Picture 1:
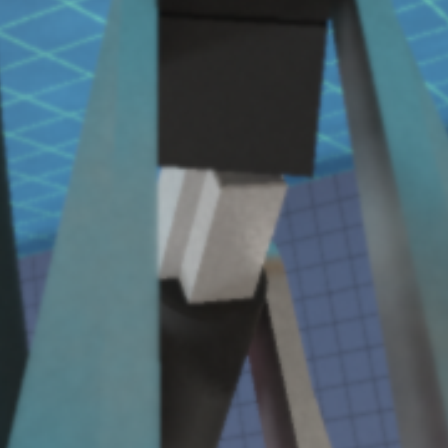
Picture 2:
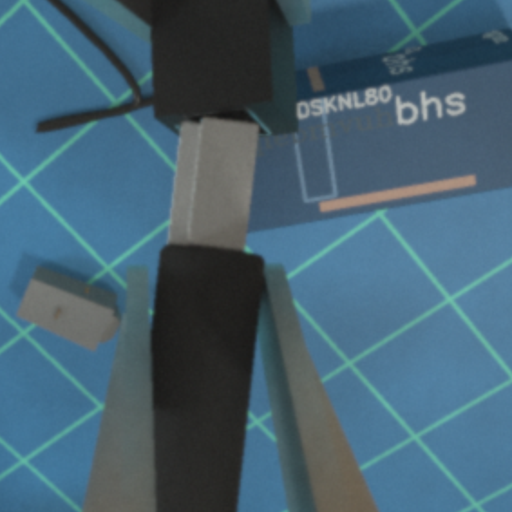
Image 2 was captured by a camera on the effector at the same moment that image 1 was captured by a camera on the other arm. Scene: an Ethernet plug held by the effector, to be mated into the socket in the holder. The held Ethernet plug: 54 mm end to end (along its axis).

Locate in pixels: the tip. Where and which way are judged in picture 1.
(234, 143)
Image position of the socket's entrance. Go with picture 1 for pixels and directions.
(234, 120)
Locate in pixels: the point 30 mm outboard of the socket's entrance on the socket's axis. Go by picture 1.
(221, 345)
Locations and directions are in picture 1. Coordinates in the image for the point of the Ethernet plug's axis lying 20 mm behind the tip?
(192, 292)
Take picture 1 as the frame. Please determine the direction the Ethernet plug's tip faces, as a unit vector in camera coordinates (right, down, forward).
[0.18, -0.84, -0.51]
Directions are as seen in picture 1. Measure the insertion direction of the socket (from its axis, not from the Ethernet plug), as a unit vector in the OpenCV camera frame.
[0.01, -0.87, -0.50]
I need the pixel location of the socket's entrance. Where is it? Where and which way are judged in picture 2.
(229, 125)
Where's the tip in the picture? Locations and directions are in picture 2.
(226, 130)
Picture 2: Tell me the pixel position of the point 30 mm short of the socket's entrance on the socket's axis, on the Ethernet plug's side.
(240, 367)
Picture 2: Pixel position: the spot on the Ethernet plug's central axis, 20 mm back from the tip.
(207, 292)
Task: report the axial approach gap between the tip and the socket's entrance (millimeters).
1.1 mm
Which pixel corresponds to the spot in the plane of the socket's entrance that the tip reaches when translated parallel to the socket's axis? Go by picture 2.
(225, 121)
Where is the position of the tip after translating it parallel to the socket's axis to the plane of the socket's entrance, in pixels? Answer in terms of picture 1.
(234, 133)
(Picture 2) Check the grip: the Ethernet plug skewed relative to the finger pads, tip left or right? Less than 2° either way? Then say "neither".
Right
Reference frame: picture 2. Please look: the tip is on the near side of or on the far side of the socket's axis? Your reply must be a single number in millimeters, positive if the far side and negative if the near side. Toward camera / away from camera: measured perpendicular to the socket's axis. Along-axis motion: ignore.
-2.0
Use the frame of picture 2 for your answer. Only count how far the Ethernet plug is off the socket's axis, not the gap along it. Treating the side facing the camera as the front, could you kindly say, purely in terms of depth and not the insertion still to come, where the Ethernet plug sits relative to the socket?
In front of it
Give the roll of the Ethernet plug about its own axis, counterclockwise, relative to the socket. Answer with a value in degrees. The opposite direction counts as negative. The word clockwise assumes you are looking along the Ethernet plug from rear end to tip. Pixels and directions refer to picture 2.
-21.1
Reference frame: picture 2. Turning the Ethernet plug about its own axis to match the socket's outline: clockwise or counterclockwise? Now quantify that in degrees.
Counterclockwise, 21.1°
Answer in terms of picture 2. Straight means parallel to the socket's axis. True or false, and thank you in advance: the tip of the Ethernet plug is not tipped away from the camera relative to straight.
True
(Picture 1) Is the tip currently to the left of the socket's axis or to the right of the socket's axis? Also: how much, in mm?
Right, 0.1 mm
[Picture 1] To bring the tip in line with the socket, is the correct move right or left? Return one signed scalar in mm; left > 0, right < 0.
0.1
